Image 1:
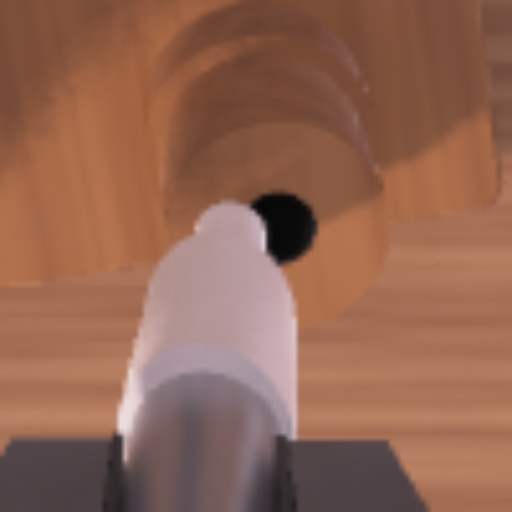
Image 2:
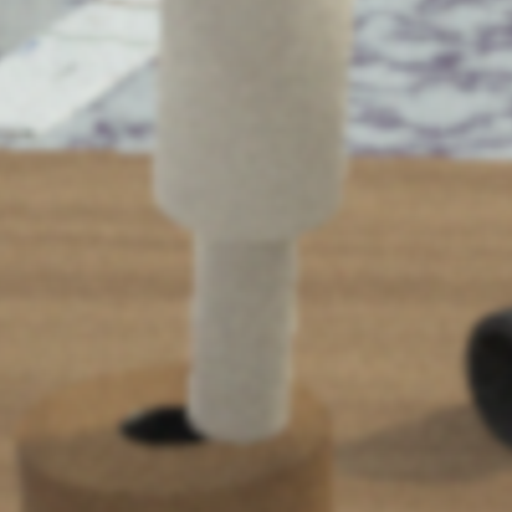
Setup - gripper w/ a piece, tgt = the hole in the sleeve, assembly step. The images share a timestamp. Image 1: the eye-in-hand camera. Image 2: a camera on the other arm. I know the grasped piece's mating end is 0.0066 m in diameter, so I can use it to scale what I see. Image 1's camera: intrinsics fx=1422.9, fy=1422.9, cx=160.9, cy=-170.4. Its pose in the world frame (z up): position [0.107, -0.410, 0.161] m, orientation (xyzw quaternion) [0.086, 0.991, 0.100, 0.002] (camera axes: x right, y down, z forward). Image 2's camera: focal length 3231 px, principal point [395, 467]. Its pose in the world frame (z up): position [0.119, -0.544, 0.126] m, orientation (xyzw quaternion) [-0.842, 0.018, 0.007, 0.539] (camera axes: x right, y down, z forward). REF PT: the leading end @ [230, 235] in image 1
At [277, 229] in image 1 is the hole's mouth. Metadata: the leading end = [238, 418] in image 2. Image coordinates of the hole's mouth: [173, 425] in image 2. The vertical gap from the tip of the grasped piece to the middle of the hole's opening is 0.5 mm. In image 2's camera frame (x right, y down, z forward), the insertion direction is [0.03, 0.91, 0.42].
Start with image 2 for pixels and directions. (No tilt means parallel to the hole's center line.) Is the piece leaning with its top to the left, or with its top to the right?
Top to the right
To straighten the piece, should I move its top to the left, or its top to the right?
Top to the left
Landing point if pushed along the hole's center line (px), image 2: [239, 425]
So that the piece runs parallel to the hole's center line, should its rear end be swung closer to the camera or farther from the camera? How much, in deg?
Farther, 6°
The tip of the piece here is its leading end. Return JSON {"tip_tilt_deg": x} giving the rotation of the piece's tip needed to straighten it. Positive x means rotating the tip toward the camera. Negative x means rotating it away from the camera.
{"tip_tilt_deg": 6}
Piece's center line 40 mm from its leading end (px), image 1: [202, 477]
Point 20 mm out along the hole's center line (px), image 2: [154, 141]
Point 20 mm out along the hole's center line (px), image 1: [301, 348]
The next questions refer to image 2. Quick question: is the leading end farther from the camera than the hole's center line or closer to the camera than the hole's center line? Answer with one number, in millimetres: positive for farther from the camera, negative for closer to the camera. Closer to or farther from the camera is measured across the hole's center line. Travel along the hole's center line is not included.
-0.7
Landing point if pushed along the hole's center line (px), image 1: [229, 232]
